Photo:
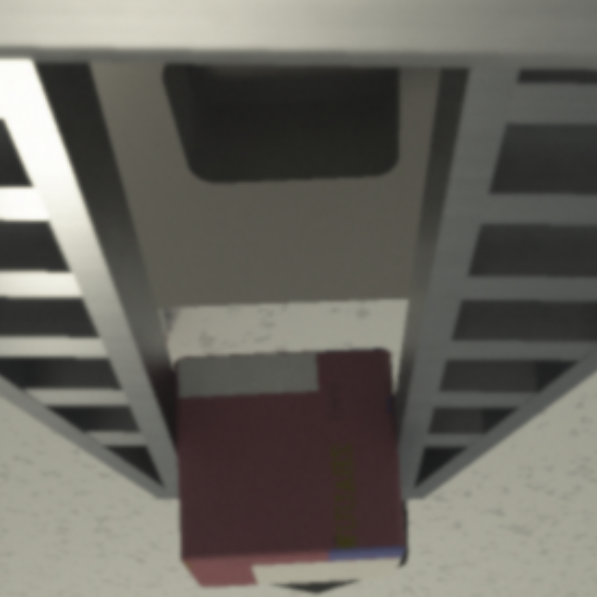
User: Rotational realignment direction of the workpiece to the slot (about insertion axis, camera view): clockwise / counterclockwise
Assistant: counterclockwise

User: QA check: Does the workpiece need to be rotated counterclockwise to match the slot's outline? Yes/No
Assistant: Yes

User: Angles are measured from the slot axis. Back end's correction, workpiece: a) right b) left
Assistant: b

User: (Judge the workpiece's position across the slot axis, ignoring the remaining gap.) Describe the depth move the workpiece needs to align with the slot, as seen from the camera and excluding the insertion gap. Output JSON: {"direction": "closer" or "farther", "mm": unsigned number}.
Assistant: {"direction": "closer", "mm": 1.3}

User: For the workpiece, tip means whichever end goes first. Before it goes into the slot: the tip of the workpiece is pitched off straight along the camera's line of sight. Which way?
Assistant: Toward the lens
